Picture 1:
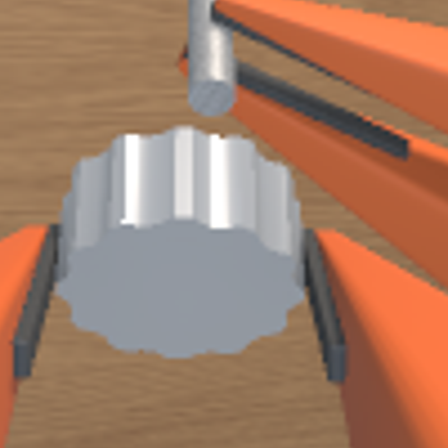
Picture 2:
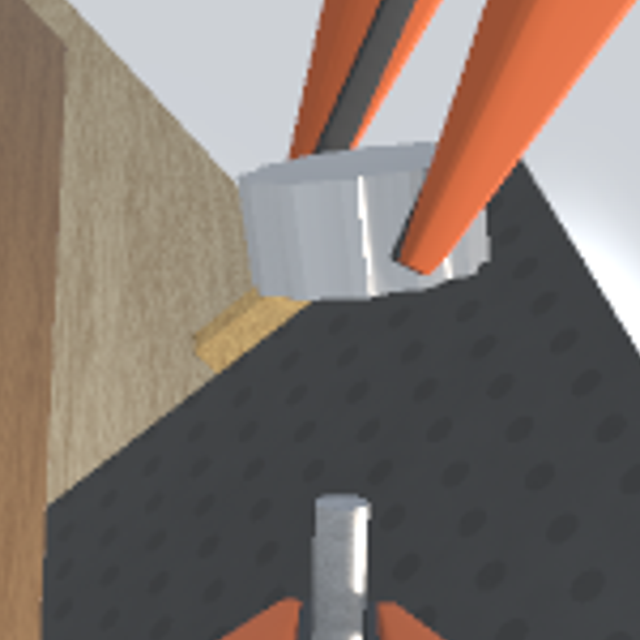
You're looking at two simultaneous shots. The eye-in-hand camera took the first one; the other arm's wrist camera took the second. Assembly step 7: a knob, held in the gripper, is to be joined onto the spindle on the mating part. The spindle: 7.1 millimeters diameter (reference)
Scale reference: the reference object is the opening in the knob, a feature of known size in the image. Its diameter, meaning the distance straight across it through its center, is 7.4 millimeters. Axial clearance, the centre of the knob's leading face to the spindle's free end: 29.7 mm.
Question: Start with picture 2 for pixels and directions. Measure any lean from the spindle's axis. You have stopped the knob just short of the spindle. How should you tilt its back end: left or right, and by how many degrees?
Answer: Right, 9°

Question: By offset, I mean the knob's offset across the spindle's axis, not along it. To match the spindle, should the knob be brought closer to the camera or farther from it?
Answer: Closer

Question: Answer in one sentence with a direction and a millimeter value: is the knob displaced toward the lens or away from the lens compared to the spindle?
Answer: It is displaced 6.3 mm away from the lens.

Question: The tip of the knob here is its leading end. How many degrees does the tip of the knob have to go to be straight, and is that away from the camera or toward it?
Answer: 4°, toward the camera
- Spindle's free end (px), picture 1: (211, 97)
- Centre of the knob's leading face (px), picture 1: (180, 205)
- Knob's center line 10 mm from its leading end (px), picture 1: (180, 266)
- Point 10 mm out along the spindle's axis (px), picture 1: (212, 140)
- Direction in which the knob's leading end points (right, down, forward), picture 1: [0.04, -0.78, 0.63]
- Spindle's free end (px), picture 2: (342, 502)
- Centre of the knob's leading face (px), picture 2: (370, 271)
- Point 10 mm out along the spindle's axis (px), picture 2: (344, 429)
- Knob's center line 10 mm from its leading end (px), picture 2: (361, 194)
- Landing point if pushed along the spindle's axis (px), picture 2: (361, 490)
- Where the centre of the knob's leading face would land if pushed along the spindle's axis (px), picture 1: (182, 69)

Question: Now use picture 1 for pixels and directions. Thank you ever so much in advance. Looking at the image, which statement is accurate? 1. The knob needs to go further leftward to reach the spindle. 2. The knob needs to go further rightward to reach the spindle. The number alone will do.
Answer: 2
